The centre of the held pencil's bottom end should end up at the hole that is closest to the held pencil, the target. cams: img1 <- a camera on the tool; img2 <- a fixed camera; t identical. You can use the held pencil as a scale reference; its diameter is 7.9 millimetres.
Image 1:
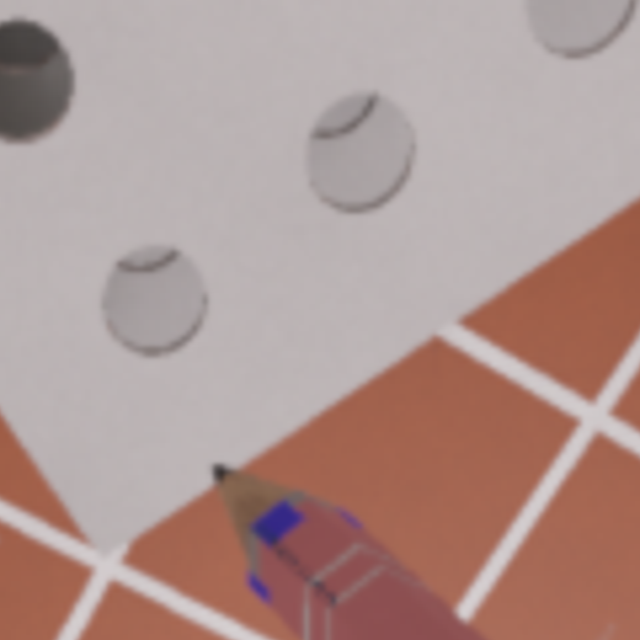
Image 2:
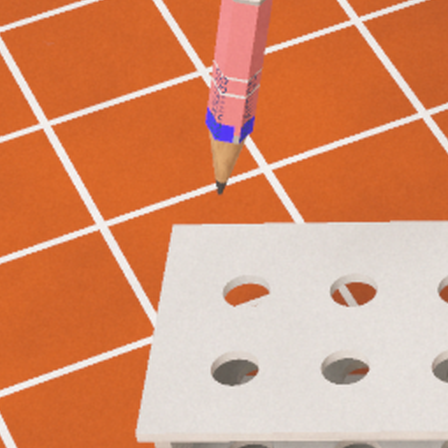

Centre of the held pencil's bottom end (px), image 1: (216, 468)
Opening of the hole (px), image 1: (154, 301)
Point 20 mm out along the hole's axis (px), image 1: (167, 383)
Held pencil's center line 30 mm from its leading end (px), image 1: (371, 621)
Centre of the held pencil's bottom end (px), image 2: (219, 193)
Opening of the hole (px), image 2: (235, 368)
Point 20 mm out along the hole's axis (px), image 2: (220, 288)
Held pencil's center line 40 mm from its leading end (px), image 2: (243, 26)
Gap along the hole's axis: 4.22 cm
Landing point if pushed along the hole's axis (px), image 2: (250, 367)
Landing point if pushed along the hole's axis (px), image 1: (180, 281)
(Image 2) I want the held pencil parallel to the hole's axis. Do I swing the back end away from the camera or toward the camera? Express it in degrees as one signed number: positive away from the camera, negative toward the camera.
9
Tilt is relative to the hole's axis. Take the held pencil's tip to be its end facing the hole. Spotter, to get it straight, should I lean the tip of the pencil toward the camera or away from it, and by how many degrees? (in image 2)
Toward the camera, 9°
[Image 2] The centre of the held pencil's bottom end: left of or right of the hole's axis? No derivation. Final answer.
Right
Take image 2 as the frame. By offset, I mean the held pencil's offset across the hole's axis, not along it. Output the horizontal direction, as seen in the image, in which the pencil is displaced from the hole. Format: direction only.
right
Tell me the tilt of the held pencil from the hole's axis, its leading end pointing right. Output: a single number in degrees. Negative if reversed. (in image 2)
-12
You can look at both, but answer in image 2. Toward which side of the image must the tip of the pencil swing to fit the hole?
Right
